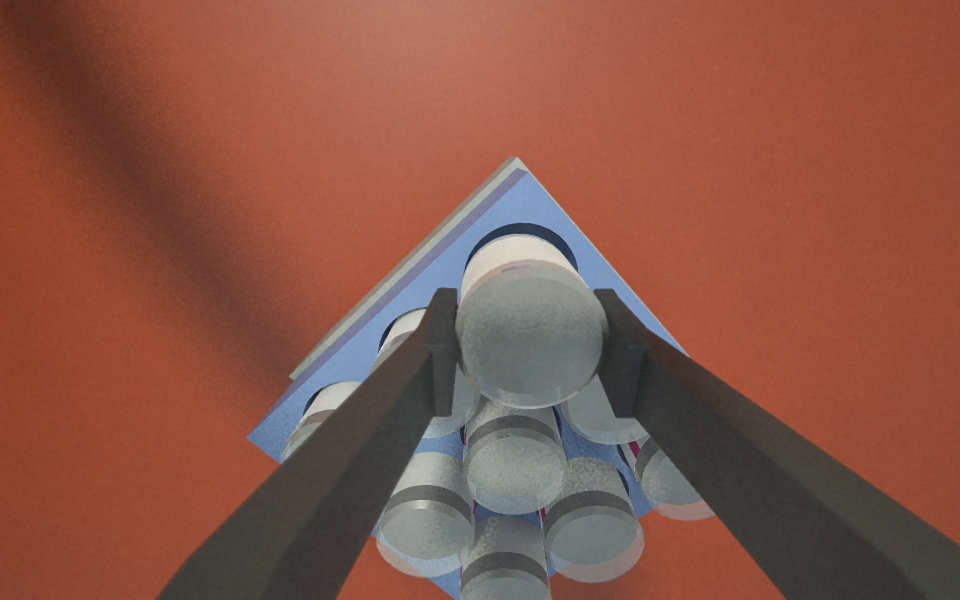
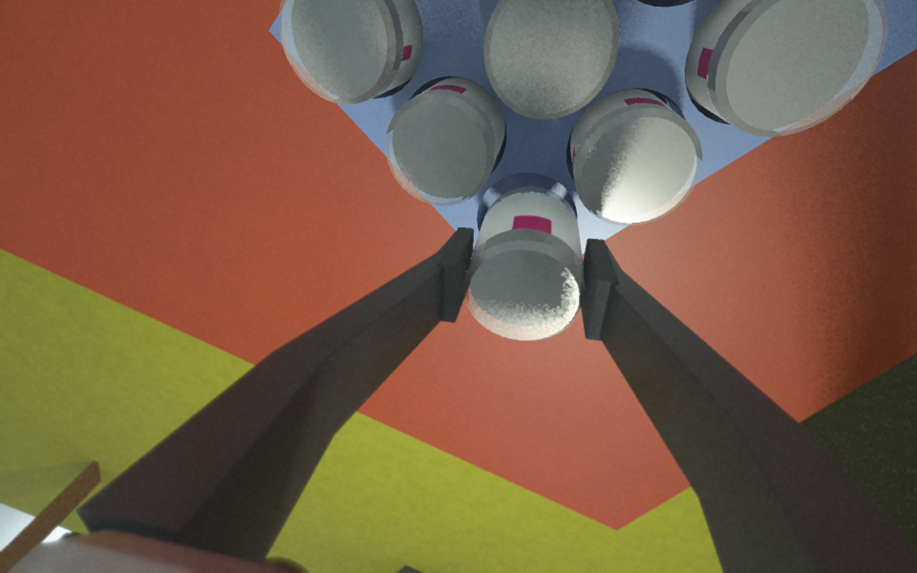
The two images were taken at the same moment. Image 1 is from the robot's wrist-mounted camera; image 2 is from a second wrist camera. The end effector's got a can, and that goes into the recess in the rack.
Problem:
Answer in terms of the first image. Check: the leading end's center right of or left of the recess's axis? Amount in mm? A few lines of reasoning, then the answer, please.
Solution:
Leading end at (517, 287), recess at (520, 280)
Gap along the axis ≈ 8.1 mm
Pushed straight in, it lands at (515, 280)
Its miss has a component of 5.2 px left
Scale that way ≈ 2.84 px/mm
Offset = 5.2 / 2.84 = 1.8 mm
Final answer: left, 1.8 mm
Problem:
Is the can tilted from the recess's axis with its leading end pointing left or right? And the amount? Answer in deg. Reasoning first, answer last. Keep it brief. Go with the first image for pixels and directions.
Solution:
Leading end at (517, 287)
30 mm back along its center line: (525, 319)
If it were straight, that would be at (525, 319)
The difference has a component of 0.1 px left
At about 3.72 px/mm, that's 0.1 / 3.72 = 0.0 mm
Its tail end leans asin(0.0 / 30) = 0° that way
Final answer: 0 degrees
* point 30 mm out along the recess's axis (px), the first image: (529, 309)
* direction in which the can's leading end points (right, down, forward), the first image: [0.01, -0.32, 0.95]
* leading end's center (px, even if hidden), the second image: (529, 230)
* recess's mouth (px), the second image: (525, 221)
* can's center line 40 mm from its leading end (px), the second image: (523, 285)
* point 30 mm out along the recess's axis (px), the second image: (521, 256)
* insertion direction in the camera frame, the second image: [0.19, -0.54, 0.82]
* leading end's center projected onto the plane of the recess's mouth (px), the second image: (530, 221)
